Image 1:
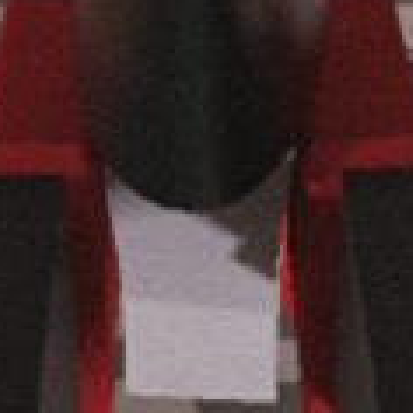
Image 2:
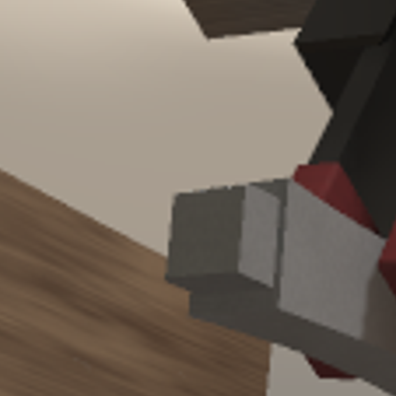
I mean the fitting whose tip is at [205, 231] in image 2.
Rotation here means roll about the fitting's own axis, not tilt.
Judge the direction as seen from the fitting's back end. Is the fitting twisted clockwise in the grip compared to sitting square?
yes
